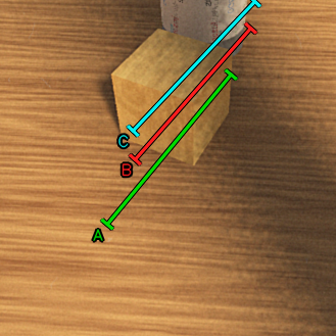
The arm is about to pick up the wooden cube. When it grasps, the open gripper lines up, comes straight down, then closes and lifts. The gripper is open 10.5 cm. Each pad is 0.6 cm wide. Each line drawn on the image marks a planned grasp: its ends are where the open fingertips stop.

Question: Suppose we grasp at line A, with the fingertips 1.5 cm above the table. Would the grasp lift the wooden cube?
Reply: Yes
